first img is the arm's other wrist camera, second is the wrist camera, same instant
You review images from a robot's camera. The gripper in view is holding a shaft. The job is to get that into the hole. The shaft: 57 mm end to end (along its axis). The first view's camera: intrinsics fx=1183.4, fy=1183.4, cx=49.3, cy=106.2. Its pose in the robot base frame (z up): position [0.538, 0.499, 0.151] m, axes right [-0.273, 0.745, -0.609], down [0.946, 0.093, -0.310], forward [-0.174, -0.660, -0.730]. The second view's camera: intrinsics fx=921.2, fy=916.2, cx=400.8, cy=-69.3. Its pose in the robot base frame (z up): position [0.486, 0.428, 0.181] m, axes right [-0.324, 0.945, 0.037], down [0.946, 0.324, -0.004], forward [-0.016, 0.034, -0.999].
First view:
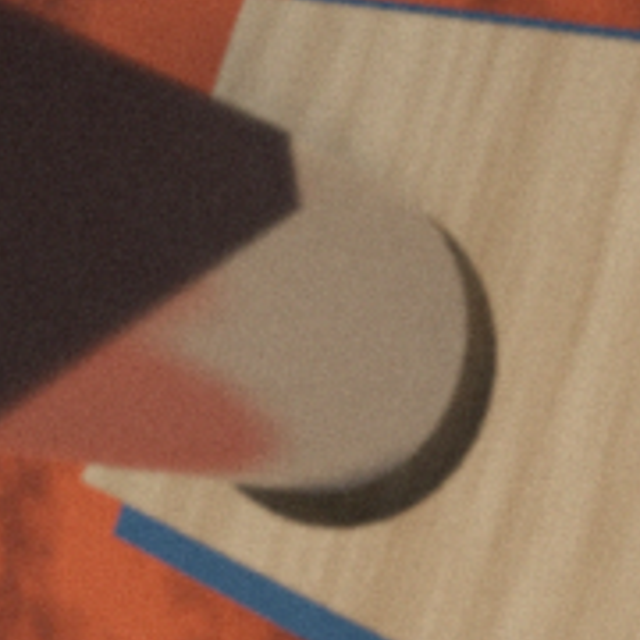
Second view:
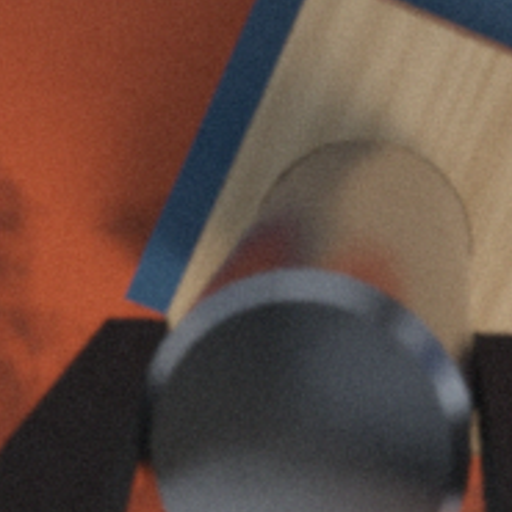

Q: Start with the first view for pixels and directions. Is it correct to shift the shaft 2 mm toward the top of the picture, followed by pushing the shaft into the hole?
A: No. That move goes the wrong way. Tilt the shaft's back end 3 degrees toward the top of the picture and 5 degrees toward the viewer, pivoting on its tip. Shift the shaft 2 mm toward the bottom of the picture. Then guide it straight in.
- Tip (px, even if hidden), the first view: (324,328)
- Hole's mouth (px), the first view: (326,350)
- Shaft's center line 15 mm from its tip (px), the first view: (237,303)
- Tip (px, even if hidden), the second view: (365,240)
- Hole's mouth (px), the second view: (361,249)
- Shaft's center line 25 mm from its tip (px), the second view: (345,306)
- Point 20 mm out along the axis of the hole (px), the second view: (360,300)
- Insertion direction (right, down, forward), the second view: [-0.04, 0.00, 1.00]
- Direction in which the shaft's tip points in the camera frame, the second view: [0.07, 0.00, 1.00]
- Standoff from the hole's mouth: 2 mm
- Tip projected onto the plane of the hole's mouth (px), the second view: (365,237)
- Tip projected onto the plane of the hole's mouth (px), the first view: (331,331)
